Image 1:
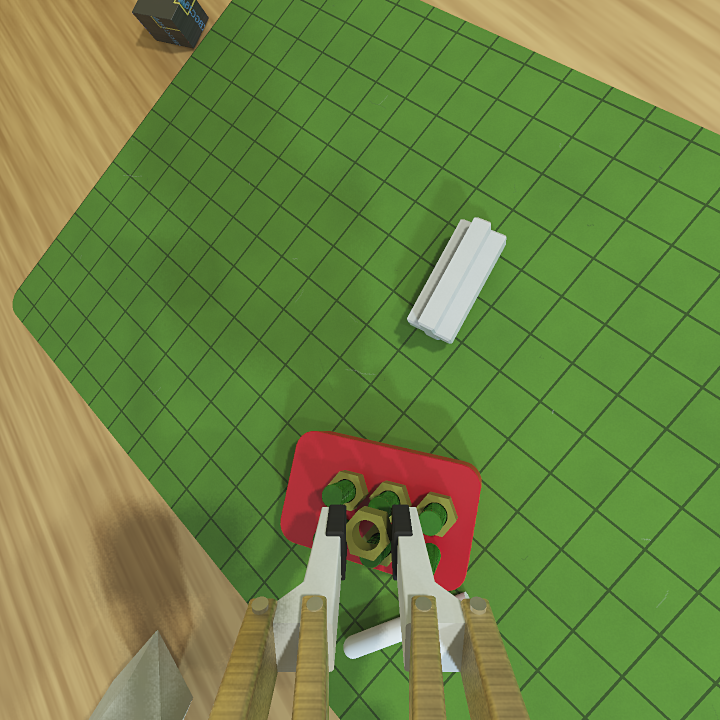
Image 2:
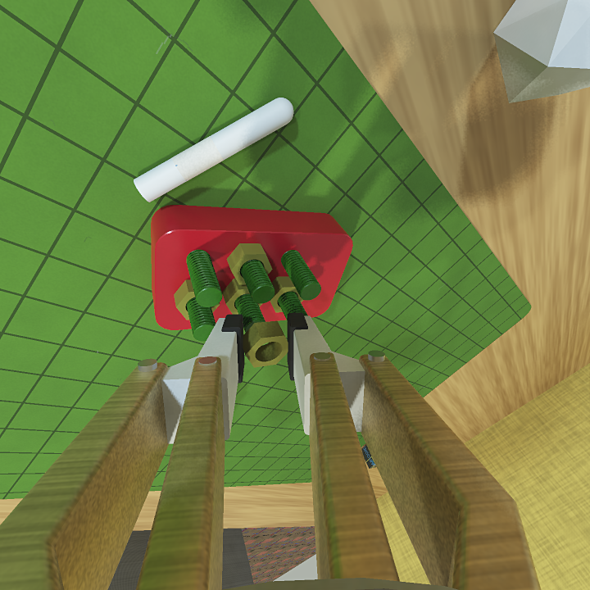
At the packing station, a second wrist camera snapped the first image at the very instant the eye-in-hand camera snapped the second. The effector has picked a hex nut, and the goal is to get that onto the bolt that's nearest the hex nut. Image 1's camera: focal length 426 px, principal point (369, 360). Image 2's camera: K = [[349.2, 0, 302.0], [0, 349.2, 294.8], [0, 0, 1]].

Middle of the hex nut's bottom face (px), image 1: (372, 529)

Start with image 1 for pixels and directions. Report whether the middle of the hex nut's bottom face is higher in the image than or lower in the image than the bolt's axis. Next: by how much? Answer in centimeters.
Lower, 0.58 cm

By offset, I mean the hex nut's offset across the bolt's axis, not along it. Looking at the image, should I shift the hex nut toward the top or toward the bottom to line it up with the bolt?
Shift it toward the top of the image.
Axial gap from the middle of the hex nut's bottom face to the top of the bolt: 1.00 cm
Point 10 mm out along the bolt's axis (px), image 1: (372, 513)
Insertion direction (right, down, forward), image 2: [-0.37, -0.64, 0.67]
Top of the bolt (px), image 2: (255, 328)
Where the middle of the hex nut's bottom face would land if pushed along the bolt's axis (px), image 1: (379, 524)
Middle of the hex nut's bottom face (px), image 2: (262, 336)
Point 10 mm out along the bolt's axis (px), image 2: (262, 345)
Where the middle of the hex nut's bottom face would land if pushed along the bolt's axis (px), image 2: (255, 318)
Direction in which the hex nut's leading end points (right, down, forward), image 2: [-0.37, -0.62, 0.69]
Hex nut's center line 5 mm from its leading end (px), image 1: (368, 532)
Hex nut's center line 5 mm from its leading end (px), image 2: (266, 345)
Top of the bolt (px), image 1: (378, 509)

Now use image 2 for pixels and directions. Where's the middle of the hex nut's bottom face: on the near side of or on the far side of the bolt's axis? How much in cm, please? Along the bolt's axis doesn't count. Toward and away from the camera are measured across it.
Near side, 0.57 cm
